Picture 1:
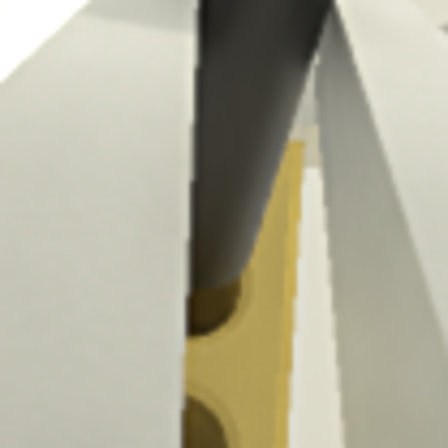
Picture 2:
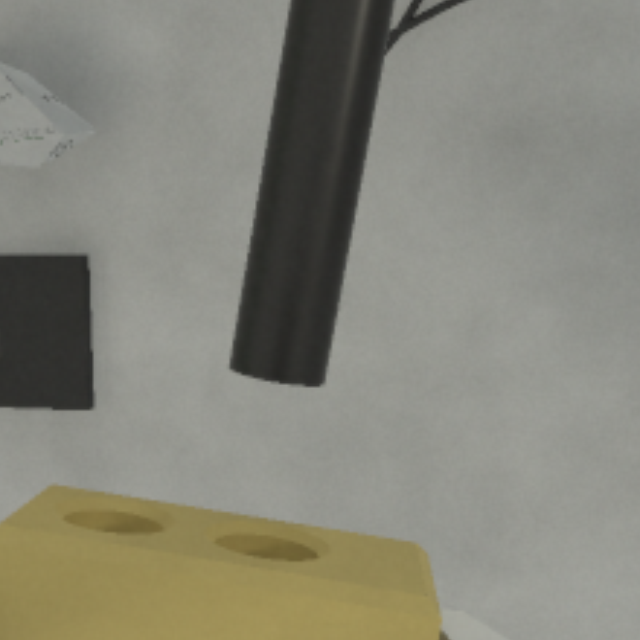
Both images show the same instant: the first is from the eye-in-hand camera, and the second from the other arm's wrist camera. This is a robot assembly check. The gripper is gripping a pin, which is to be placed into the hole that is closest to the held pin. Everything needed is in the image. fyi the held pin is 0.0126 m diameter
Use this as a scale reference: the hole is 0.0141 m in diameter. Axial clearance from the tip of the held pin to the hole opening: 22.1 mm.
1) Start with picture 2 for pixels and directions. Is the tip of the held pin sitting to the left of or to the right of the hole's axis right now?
left
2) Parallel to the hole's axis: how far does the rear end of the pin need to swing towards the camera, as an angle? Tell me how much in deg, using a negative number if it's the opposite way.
-1
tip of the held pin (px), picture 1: (203,237)
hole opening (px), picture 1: (190,280)
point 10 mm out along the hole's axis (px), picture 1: (195,256)
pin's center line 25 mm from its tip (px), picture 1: (224,152)
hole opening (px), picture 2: (267,540)
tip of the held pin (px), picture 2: (276,375)
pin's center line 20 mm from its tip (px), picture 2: (303,222)
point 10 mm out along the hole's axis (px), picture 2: (277,467)
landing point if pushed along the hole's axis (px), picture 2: (254,538)
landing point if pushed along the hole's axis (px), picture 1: (191,293)
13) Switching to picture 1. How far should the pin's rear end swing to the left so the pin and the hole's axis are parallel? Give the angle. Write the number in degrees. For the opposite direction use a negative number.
1
